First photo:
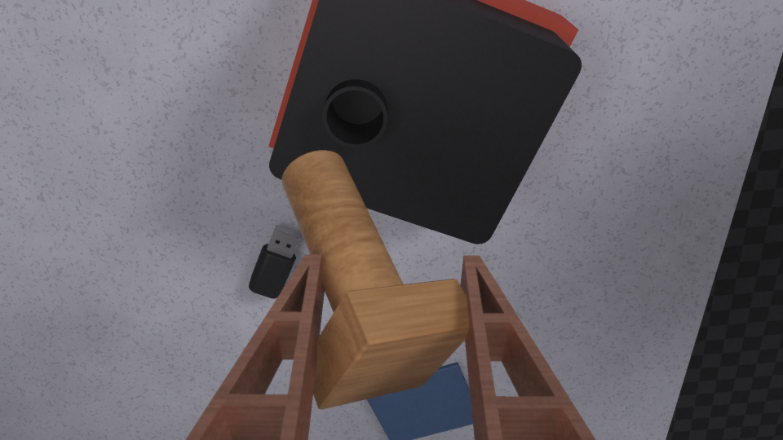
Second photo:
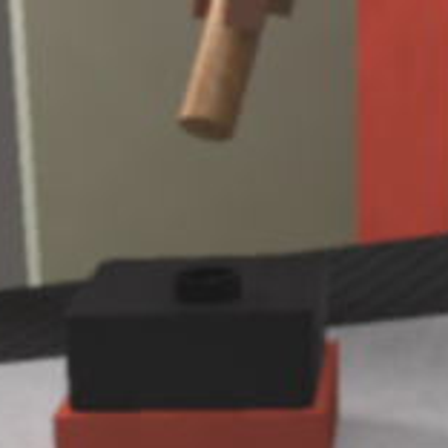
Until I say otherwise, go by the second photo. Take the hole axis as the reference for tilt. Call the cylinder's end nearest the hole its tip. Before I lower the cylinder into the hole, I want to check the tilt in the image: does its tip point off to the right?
No
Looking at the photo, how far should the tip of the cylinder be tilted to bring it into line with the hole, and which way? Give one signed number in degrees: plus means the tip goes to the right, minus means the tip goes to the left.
17°
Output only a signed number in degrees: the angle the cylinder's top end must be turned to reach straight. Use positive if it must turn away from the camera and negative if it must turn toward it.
-30
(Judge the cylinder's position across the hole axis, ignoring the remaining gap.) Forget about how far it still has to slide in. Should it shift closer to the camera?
No
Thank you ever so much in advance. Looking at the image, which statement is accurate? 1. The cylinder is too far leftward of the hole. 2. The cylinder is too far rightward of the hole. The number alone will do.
2
